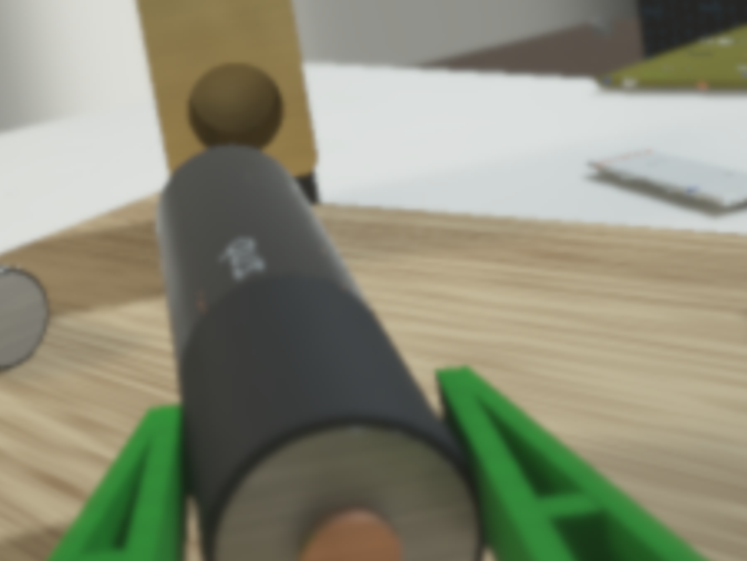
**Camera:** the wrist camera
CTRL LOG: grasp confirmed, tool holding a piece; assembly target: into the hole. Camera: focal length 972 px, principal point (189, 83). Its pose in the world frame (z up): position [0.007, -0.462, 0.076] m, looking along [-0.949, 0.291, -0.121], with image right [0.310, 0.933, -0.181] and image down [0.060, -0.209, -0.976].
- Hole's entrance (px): (235, 110)
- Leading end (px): (229, 215)
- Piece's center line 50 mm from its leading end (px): (295, 401)
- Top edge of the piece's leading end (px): (230, 144)
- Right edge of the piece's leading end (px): (302, 213)
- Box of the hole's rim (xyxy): [187, 62, 283, 157]
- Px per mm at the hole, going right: 4.4
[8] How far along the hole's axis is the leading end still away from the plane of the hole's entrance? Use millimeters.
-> Unclear when looking along the axis: about 69 to 93 mm. A look from the side would settle it.
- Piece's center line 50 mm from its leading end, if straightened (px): (236, 361)
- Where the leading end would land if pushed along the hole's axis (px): (224, 116)
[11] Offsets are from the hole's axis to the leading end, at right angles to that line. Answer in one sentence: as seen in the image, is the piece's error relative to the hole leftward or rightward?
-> Its error is leftward.
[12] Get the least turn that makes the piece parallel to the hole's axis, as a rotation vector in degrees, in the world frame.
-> [-2, -5, -5]
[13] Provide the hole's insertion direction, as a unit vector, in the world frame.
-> [-0.94, 0.34, 0.00]
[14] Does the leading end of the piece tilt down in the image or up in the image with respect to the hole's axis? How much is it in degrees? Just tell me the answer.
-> Up, 5°
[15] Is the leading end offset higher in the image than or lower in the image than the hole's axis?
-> Lower
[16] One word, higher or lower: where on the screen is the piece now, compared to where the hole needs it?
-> lower
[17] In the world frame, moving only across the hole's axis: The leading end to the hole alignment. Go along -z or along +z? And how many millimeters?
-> +z, 1.0 mm
